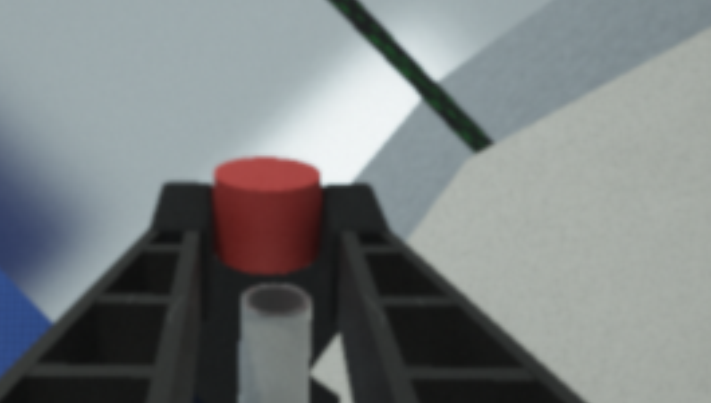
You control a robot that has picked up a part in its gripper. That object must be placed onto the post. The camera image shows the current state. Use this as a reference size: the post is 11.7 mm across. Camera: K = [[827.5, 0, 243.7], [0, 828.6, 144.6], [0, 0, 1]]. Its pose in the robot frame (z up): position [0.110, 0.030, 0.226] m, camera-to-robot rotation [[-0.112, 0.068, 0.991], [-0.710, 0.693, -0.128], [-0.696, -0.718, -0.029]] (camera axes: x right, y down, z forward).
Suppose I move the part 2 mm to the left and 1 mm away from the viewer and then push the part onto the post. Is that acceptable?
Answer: No. That move goes the wrong way. Shift the part 2 mm to the right and 1 mm away from the viewer. Then slide it straight on.
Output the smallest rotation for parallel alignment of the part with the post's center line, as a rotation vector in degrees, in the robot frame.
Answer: [0, 0, 0]
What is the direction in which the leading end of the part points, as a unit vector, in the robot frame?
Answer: [0.35, 0.63, -0.69]
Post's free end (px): (276, 299)
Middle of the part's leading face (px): (266, 251)
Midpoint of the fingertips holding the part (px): (266, 224)
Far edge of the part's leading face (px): (267, 231)
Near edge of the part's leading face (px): (265, 274)
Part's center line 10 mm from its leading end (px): (267, 193)
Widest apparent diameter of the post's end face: 70 px
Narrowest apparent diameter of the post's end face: 33 px
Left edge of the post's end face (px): (241, 298)
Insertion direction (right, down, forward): [-0.01, 0.96, 0.29]
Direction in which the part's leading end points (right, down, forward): [0.00, 0.96, 0.28]
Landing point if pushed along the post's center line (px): (265, 302)
